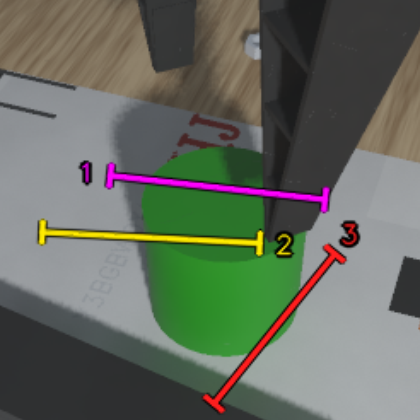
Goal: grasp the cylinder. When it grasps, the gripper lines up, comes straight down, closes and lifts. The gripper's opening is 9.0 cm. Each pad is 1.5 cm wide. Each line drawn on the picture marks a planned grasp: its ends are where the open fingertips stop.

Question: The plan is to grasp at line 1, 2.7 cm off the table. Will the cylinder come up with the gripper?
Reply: No
